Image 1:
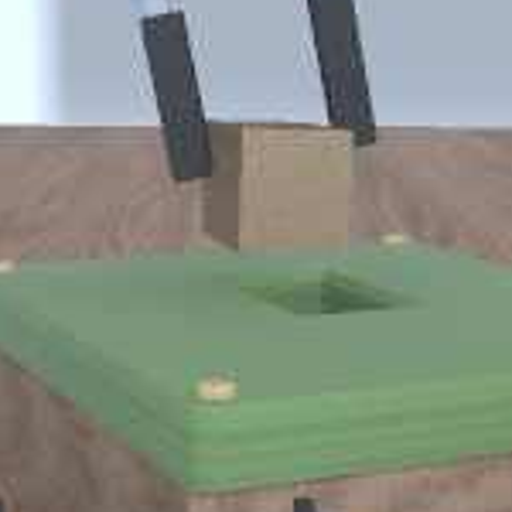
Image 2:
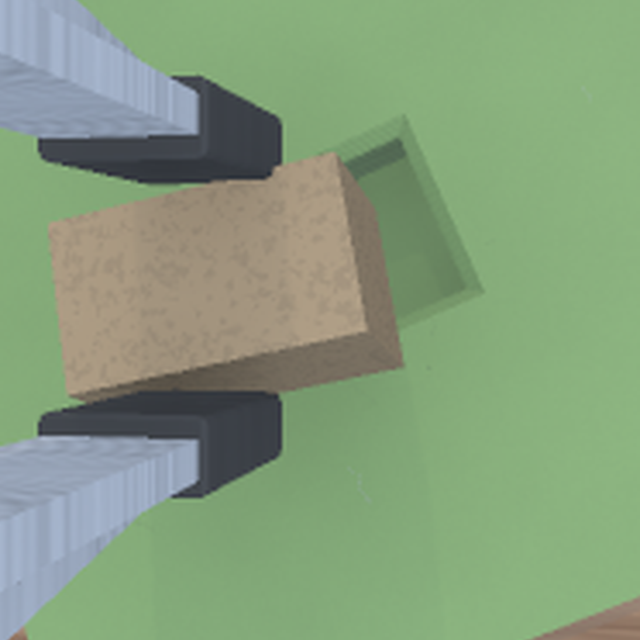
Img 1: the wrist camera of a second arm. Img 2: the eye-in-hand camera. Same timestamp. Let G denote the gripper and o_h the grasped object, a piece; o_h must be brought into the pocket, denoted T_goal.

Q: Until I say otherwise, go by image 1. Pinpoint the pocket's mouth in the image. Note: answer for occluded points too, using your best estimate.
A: (315, 291)

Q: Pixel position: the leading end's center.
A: (271, 242)

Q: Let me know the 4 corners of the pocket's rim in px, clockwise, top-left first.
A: (222, 280), (322, 272), (416, 304), (306, 313)

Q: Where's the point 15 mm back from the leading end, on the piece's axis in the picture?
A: (273, 166)

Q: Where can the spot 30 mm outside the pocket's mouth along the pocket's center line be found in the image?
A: (317, 138)

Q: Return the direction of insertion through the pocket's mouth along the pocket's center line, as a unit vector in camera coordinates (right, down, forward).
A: [0.00, 0.98, 0.22]

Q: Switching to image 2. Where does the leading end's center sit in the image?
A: (256, 316)

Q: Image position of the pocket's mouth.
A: (302, 265)

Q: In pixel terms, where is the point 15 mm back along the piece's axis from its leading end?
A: (221, 290)

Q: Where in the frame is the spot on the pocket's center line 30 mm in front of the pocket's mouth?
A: (246, 209)

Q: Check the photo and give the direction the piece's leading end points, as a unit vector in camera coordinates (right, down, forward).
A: [0.29, 0.22, 0.93]

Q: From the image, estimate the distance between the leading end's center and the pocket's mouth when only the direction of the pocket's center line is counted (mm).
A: 9.2

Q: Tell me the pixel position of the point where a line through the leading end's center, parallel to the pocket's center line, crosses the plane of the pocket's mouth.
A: (272, 328)

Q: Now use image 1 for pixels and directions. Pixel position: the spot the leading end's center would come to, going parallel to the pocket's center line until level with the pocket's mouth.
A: (270, 288)

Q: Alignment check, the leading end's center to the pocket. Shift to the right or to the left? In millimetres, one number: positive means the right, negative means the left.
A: 8.8

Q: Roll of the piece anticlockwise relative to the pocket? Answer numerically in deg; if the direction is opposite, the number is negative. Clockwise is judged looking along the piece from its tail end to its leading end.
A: -12

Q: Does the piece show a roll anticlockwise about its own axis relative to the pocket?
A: No

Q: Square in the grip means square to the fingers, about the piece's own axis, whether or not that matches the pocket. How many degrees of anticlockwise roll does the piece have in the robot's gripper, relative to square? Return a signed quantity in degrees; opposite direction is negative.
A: 13

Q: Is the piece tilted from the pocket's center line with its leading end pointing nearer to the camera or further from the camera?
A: Nearer

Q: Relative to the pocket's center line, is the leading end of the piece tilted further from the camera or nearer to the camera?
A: Nearer
